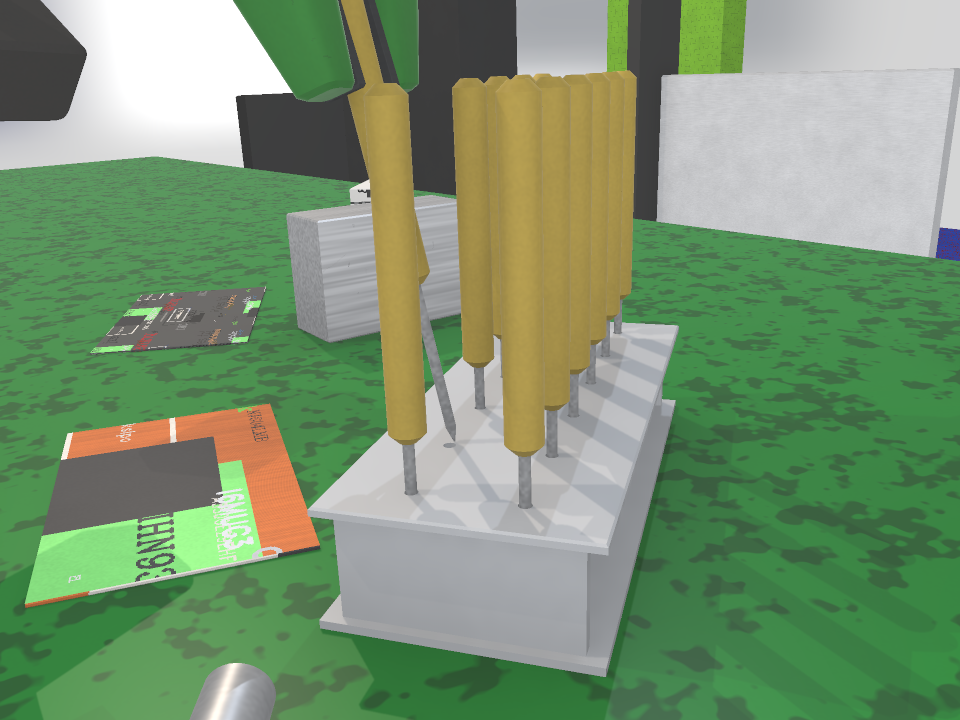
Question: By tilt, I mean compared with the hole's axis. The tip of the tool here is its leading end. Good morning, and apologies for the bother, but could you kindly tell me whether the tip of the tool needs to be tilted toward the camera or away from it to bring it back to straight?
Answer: Away
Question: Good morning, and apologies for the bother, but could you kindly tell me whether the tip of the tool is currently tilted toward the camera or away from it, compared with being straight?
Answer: Toward
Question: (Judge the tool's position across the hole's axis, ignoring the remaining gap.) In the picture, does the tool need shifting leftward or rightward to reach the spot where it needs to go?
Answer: It needs shifting leftward.
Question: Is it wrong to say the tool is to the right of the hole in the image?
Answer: No
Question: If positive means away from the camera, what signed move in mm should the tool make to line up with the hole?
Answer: -1.3 mm
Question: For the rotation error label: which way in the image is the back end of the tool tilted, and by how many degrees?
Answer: Left, 11°
